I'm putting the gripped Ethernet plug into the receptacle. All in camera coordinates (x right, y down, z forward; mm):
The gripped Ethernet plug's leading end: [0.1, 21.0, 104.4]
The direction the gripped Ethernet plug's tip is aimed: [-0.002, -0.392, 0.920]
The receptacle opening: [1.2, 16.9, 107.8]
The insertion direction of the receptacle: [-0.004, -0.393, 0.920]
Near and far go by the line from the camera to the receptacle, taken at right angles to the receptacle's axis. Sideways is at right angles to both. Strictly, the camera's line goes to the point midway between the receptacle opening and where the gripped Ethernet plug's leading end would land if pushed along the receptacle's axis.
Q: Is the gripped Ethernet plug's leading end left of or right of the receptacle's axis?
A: left

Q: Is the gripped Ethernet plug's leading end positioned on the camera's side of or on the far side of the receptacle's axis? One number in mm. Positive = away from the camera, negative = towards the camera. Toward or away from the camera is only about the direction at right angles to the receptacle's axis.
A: 2.4

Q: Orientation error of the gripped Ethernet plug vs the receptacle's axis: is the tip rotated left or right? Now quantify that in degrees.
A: 0°

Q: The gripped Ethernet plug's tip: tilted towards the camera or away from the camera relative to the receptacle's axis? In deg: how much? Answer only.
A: 0°
